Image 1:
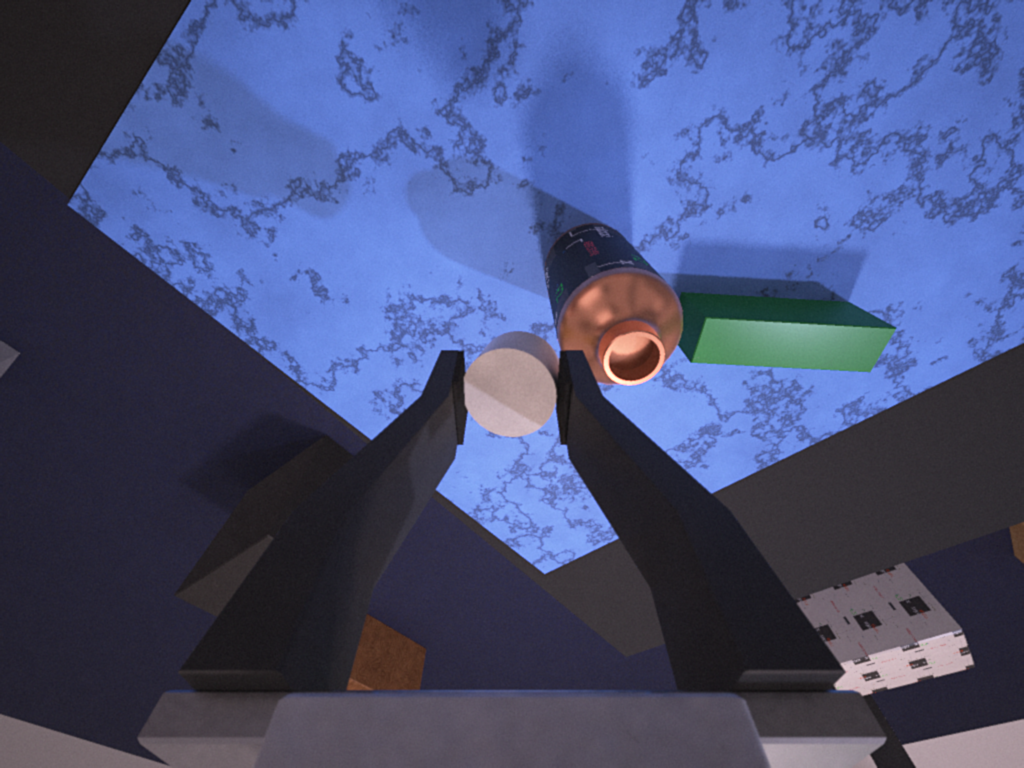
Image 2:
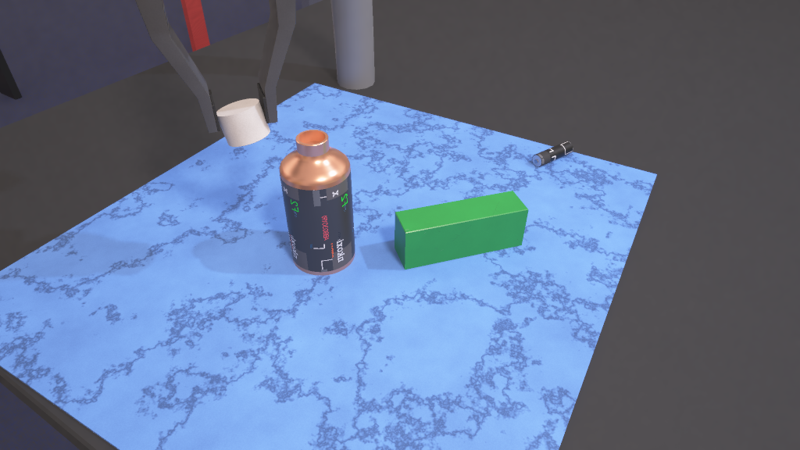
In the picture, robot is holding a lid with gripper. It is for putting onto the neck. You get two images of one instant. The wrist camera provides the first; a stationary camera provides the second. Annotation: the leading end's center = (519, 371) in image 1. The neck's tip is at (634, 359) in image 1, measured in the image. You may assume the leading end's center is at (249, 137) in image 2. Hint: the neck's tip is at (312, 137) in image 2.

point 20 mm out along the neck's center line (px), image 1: (648, 387)
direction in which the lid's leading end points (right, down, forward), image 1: [0.18, -0.36, 0.92]
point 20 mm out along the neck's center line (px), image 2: (309, 112)
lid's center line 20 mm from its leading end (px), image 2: (238, 110)
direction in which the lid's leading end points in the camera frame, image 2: [0.22, 0.83, 0.52]
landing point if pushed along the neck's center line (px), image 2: (251, 147)
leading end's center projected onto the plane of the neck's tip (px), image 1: (519, 360)

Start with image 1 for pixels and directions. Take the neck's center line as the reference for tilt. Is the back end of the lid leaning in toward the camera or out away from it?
toward

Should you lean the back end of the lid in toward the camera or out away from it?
away

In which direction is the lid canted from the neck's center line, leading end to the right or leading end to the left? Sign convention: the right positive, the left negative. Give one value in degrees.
6

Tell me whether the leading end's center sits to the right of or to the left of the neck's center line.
left

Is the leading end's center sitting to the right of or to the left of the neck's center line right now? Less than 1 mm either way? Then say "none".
left

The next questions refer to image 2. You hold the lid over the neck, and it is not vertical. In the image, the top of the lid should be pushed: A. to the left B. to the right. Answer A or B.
B

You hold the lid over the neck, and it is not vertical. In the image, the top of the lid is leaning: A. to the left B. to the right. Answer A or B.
A
